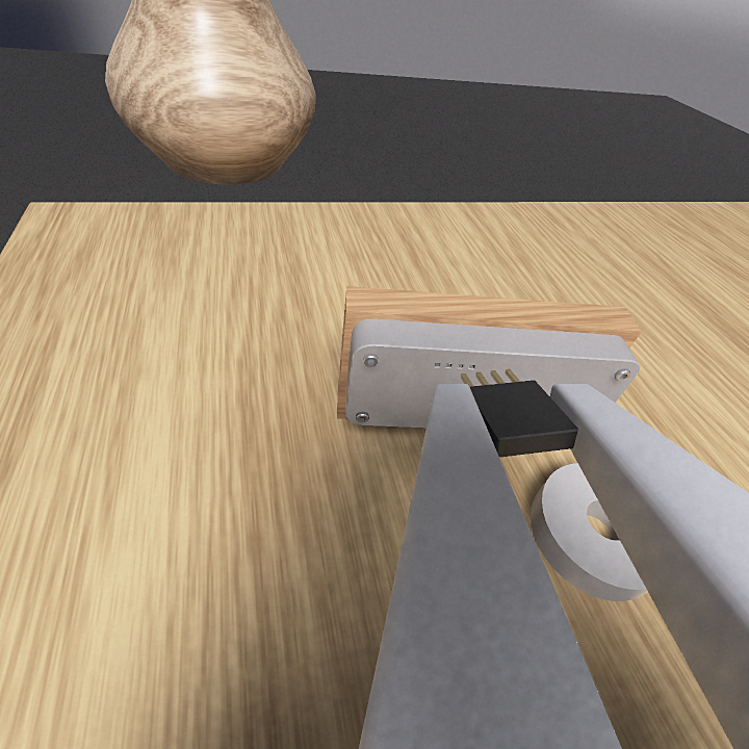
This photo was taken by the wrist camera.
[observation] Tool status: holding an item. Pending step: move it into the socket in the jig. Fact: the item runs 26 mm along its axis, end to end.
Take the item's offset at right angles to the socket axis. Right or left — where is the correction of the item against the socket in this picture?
Left
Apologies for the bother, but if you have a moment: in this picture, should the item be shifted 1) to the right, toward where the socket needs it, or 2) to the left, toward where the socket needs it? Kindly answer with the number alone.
2
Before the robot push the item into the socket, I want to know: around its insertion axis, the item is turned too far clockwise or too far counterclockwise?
Too far counterclockwise
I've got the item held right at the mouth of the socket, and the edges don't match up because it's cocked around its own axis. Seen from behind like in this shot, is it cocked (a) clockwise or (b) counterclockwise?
b
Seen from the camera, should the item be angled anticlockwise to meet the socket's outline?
No
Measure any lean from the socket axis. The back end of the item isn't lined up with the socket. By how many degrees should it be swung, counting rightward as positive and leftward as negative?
-11°
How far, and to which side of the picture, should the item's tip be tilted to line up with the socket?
11° to the right
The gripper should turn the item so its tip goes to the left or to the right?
So the tip goes to the right.
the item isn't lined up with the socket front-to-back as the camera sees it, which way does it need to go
back, away from the camera
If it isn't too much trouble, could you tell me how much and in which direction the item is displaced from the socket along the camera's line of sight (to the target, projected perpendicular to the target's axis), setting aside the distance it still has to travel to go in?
19 mm toward the camera
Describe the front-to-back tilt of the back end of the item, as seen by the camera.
Leaning toward the camera
